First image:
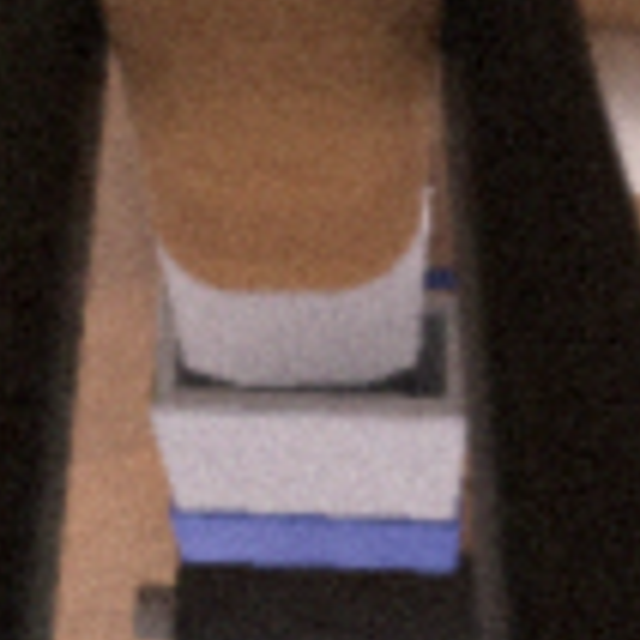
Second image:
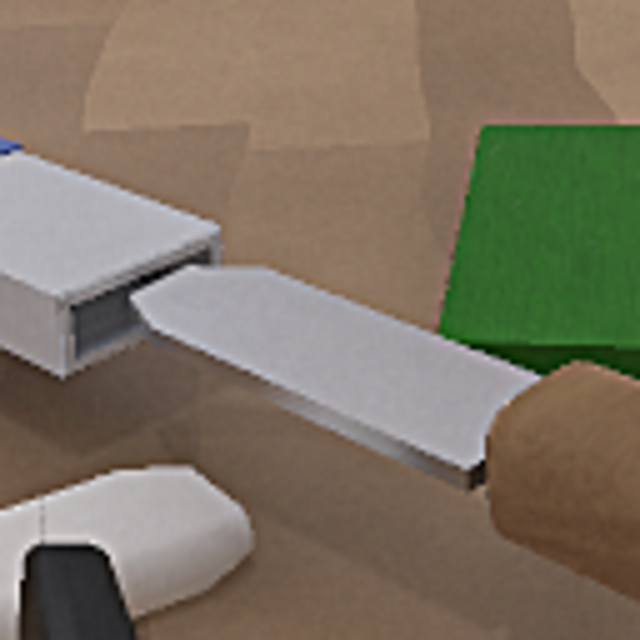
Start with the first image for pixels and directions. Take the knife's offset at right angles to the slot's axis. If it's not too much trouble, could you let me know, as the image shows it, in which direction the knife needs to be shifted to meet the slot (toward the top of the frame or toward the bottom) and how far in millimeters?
Toward the top of the frame, 2 mm
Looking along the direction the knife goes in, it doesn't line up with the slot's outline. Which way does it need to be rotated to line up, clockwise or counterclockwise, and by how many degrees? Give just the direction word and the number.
clockwise 3
